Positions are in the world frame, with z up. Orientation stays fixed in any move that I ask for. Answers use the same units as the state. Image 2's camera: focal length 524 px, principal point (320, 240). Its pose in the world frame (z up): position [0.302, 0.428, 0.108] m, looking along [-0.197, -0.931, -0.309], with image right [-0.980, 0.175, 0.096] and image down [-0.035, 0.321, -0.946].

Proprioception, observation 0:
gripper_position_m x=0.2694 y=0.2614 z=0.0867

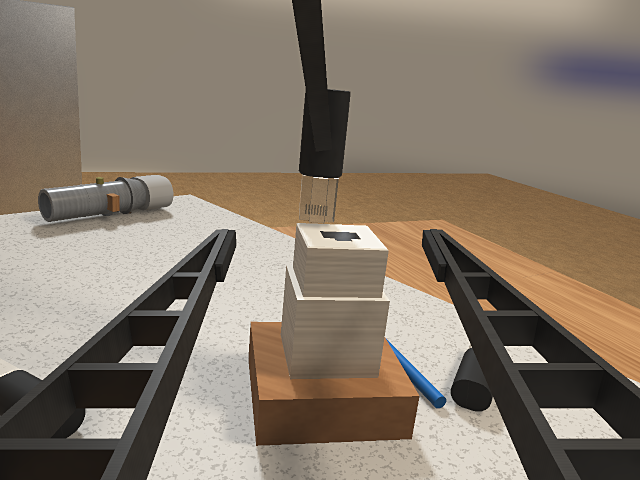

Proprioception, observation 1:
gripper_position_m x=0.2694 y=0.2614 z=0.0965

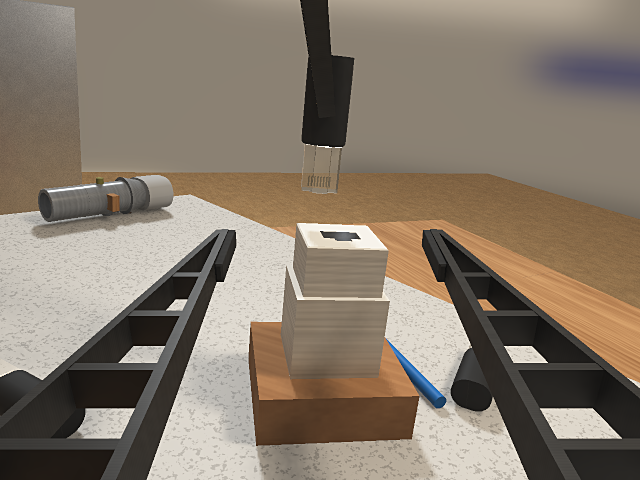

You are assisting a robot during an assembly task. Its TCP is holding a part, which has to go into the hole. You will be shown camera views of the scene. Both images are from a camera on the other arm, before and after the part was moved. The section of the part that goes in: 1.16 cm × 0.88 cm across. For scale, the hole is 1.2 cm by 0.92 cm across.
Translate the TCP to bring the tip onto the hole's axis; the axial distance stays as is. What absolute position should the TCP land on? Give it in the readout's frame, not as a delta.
x=0.2635 y=0.2732 z=0.0965

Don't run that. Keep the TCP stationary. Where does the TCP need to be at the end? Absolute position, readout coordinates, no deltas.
x=0.2694 y=0.2614 z=0.0965
